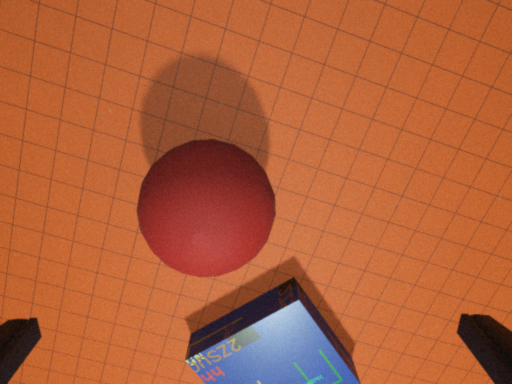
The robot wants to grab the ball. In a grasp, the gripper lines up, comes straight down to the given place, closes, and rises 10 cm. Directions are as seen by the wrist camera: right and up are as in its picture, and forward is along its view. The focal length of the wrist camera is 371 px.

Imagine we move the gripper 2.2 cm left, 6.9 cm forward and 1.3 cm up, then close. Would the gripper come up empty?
Yes.

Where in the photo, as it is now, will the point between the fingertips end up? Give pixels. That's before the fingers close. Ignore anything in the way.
(203, 237)

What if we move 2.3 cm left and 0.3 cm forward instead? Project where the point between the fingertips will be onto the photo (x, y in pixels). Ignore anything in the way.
(160, 320)

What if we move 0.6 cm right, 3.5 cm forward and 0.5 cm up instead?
(269, 273)
